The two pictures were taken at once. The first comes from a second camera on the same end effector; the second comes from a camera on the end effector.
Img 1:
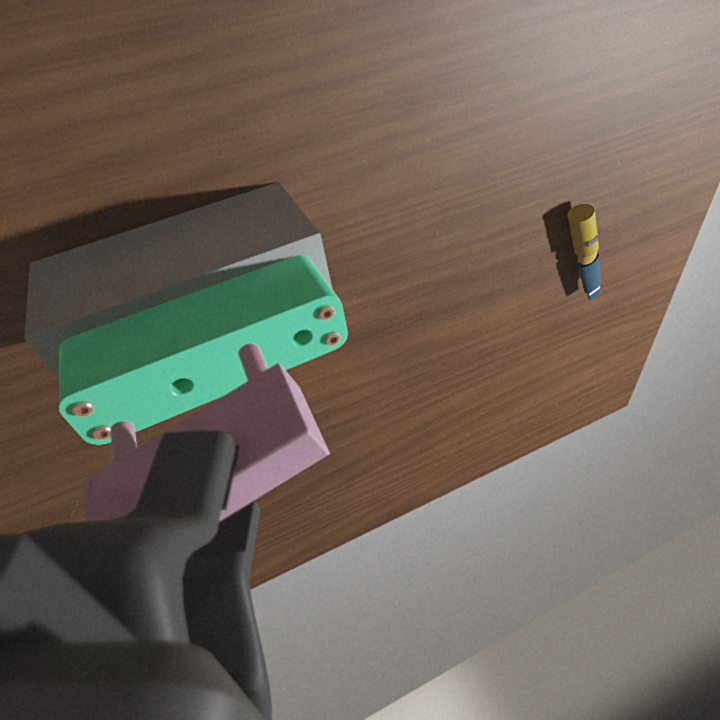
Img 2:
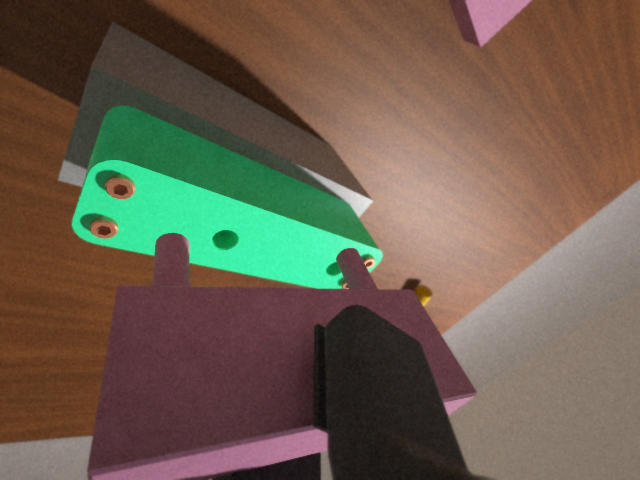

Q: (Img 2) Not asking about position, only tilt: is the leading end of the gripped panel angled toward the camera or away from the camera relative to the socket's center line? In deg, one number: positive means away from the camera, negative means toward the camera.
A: 0
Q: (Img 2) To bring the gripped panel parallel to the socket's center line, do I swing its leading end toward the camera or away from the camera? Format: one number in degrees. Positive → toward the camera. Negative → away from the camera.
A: 0
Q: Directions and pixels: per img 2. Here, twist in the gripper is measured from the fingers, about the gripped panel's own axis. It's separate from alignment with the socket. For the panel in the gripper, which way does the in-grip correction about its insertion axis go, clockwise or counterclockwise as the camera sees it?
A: clockwise
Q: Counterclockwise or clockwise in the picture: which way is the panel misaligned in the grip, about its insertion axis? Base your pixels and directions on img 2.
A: counterclockwise
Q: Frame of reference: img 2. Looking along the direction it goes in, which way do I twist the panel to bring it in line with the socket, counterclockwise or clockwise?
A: Twist it 14° clockwise.
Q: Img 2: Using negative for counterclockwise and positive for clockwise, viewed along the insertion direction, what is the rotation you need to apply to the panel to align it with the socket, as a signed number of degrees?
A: +14°
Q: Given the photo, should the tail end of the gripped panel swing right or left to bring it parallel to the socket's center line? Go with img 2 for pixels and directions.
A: right
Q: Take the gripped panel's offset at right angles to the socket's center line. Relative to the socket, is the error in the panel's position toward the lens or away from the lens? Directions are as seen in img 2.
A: Toward the lens
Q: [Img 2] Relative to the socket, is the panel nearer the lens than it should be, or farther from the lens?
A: Nearer
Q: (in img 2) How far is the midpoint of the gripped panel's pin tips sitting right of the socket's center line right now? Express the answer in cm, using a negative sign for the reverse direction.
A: -0.3
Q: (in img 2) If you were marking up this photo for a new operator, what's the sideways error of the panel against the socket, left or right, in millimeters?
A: Left, 3 mm
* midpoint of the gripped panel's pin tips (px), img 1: (185, 388)
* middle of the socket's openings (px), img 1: (243, 362)
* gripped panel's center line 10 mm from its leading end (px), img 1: (191, 416)
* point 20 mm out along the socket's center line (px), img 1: (262, 406)
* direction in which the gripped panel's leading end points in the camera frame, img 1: [-0.40, -0.63, 0.67]
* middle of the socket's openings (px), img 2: (287, 256)
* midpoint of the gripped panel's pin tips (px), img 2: (270, 249)
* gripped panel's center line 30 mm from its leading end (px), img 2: (308, 388)
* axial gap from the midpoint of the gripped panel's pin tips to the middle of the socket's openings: 1.4 cm
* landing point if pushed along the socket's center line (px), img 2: (257, 209)
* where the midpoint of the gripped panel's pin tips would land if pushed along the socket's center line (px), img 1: (176, 355)
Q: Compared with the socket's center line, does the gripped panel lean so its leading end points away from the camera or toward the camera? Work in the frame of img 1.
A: toward
